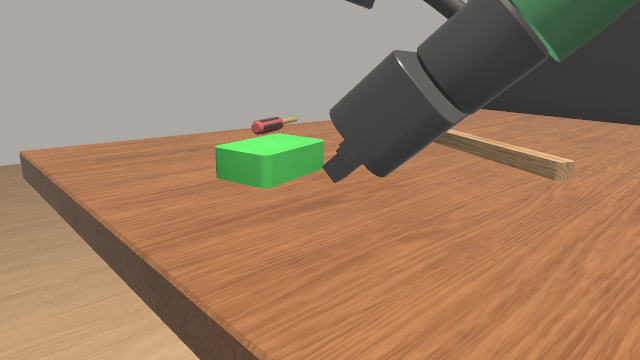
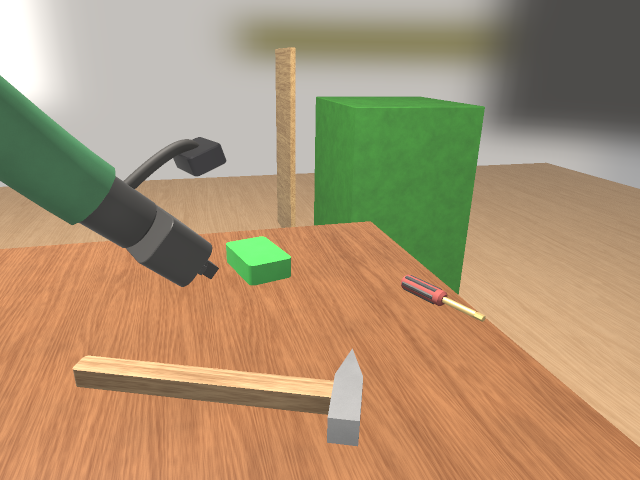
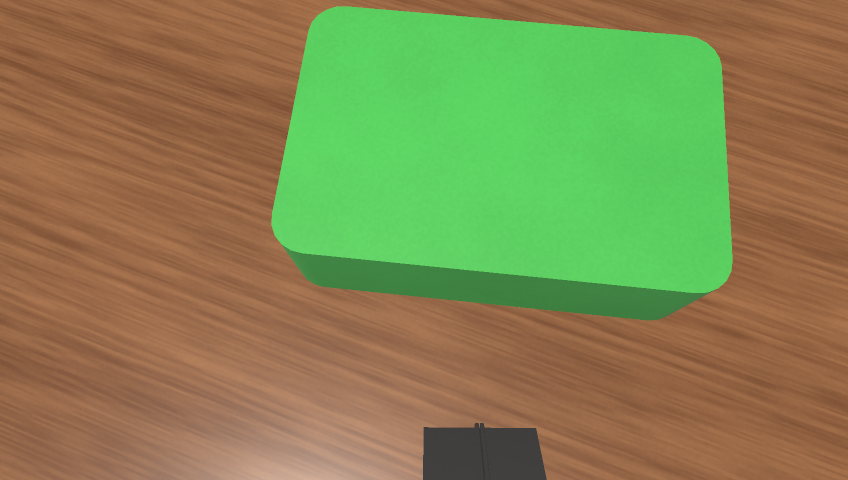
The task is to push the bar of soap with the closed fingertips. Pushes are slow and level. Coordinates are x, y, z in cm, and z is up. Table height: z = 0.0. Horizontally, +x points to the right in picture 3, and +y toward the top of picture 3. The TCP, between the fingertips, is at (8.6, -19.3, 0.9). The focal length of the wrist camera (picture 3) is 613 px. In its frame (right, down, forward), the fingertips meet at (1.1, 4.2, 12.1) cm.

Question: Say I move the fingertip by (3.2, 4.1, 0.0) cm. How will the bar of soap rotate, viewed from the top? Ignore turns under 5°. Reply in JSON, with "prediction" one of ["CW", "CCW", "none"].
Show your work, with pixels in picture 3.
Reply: The push goes from (477, 454) to (617, 255).
In picture 3, it goes mostly up.
The center of mass is at (498, 165). Projected to the push's height, it's at (497, 172).
The push's line passes right of the center of mass.
Pushing up, right of the center of mass, turns it counterclockwise.
Answer: {"prediction": "CCW"}

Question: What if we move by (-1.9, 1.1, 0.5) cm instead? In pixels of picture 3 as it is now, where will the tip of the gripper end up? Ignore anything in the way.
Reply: (382, 396)
